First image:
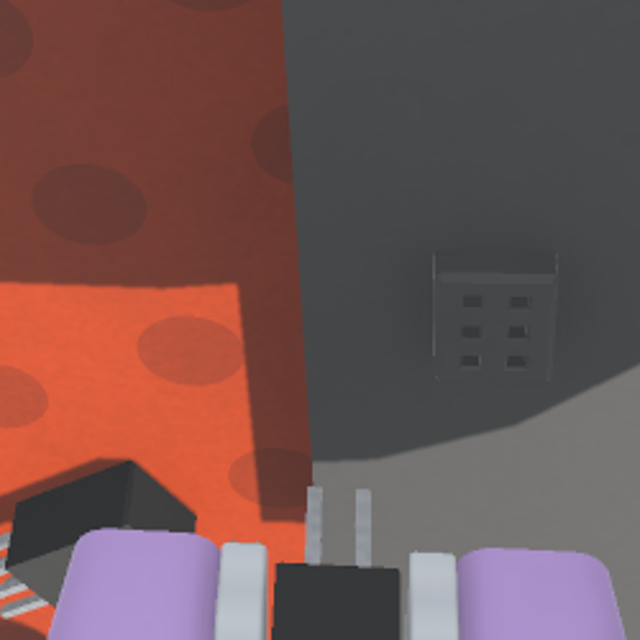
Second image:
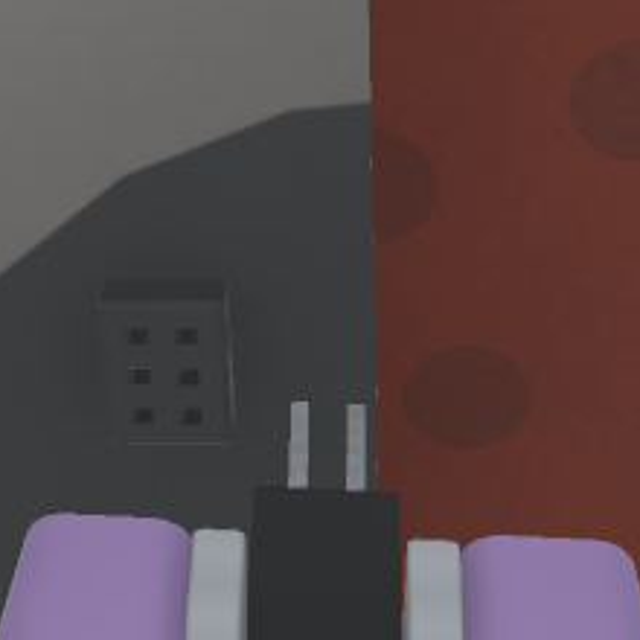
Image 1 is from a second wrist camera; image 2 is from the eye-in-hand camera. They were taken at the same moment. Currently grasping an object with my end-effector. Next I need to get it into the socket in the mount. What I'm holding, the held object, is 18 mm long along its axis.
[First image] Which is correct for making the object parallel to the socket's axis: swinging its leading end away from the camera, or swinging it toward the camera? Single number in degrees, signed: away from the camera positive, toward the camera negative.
-8
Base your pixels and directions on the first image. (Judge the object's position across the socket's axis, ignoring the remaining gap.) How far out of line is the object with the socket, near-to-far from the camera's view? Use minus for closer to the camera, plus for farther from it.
+4 mm
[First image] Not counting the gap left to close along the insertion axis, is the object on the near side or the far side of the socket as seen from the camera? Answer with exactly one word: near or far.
far
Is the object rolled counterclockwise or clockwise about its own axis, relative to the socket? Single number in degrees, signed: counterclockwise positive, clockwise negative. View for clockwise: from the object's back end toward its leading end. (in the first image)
-2
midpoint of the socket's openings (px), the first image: (494, 334)
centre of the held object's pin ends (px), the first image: (338, 526)
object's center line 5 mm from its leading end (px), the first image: (336, 602)
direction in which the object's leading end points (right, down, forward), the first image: [0.10, -0.54, 0.83]
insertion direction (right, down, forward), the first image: [0.09, -0.65, 0.76]
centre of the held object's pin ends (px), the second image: (327, 448)
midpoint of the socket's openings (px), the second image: (164, 378)
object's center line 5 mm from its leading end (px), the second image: (325, 534)
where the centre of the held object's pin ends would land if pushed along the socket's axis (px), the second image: (329, 317)
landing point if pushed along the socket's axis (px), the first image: (341, 375)
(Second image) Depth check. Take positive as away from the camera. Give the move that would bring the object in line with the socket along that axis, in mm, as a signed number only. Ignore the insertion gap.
+5
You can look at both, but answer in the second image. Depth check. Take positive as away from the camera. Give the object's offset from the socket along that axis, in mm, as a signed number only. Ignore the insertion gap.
-5
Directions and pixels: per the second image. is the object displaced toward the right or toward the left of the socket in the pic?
toward the right
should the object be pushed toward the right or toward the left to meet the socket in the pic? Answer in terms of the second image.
toward the left
